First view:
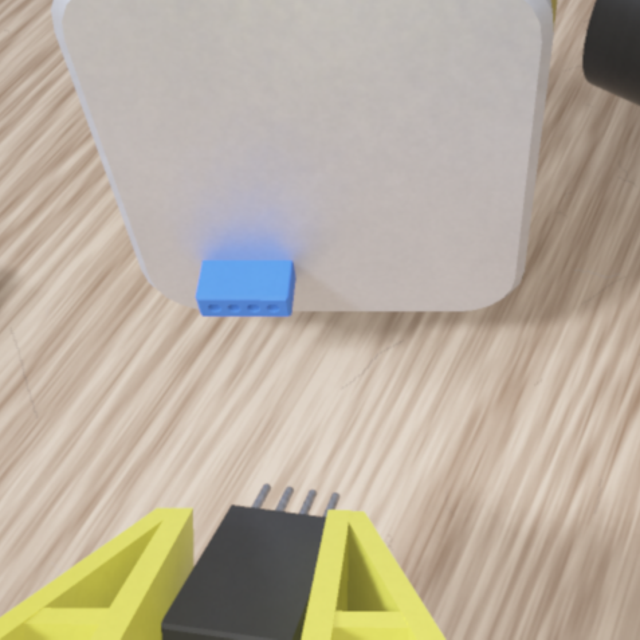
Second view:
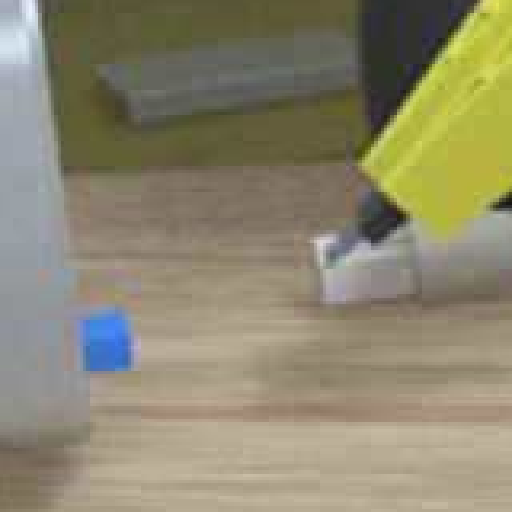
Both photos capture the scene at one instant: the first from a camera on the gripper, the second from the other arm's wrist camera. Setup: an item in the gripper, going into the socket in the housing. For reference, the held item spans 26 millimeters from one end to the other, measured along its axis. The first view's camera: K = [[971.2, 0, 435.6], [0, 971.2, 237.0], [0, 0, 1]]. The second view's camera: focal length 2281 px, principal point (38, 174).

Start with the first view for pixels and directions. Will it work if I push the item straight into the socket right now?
No. Swing the item's tail end 13° right and 33° farther from the camera, pivoting on its leading end. Move the item 9 mm left and 6 mm farther from the camera. Then slide it straight in.
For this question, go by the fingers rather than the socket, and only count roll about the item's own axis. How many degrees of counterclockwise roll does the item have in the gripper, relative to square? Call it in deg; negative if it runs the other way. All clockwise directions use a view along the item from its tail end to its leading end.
-2
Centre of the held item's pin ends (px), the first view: (301, 491)
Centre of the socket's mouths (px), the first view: (243, 308)
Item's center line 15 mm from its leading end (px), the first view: (261, 575)
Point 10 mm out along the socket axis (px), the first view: (233, 374)
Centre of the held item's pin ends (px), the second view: (326, 258)
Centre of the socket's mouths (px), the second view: (129, 338)
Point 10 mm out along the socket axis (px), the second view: (206, 328)
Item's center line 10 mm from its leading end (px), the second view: (384, 212)
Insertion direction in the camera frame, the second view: [-0.99, 0.14, 0.01]
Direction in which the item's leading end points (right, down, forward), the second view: [-0.74, 0.63, 0.24]
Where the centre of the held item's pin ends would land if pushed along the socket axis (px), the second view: (121, 286)
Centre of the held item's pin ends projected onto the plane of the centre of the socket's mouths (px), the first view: (320, 288)
